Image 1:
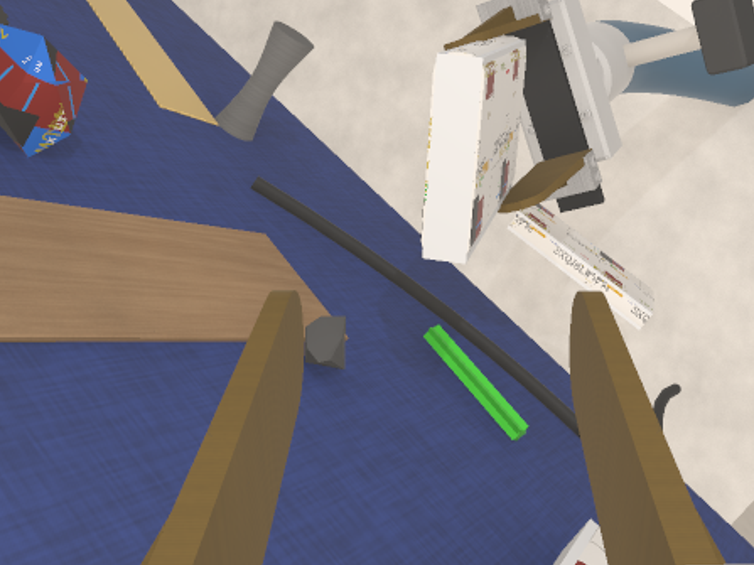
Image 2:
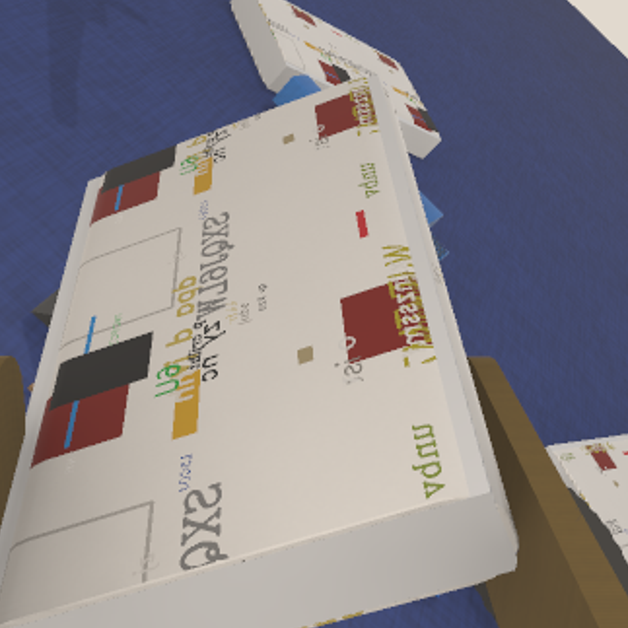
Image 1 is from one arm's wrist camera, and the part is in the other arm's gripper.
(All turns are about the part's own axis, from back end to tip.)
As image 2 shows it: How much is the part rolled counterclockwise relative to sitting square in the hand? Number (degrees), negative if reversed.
+23
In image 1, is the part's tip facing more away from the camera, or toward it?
Toward
